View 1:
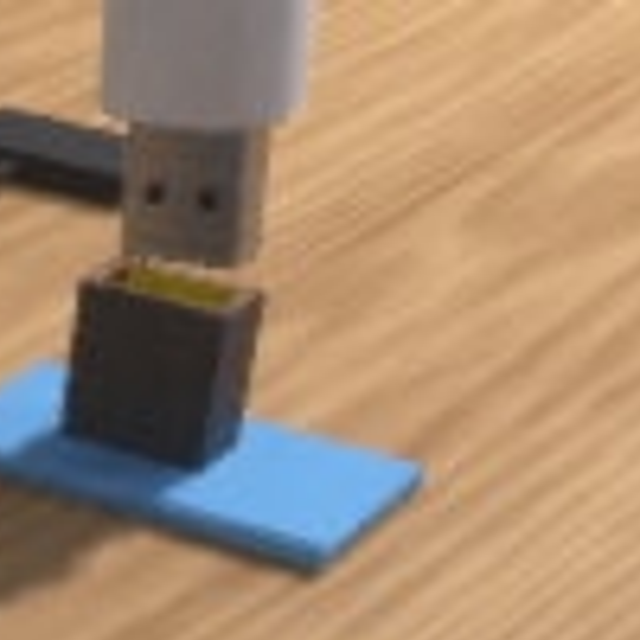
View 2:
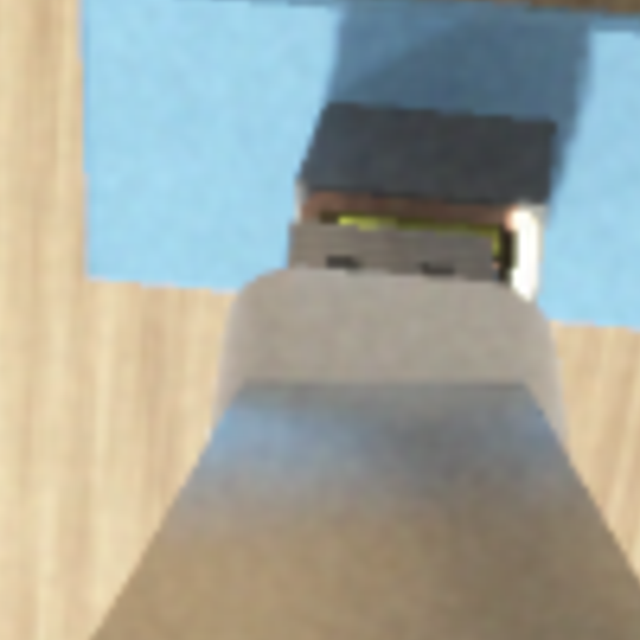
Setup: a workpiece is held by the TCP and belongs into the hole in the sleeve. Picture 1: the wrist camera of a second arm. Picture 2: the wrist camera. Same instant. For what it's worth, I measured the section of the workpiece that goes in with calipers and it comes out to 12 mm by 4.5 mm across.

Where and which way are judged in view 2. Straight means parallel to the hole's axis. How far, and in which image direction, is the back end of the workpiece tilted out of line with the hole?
6° to the right
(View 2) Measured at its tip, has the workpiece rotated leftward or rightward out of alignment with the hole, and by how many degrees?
Leftward, 6°
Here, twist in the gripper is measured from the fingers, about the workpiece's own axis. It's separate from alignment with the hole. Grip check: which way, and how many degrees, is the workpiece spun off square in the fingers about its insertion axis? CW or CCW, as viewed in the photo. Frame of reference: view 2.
CW 5°
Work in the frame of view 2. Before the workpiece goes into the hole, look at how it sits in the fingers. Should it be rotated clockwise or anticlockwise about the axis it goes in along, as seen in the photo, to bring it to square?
It should be rotated anticlockwise.
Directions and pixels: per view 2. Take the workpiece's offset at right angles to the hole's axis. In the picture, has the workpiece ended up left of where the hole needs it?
Yes
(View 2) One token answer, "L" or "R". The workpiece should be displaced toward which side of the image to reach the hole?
R
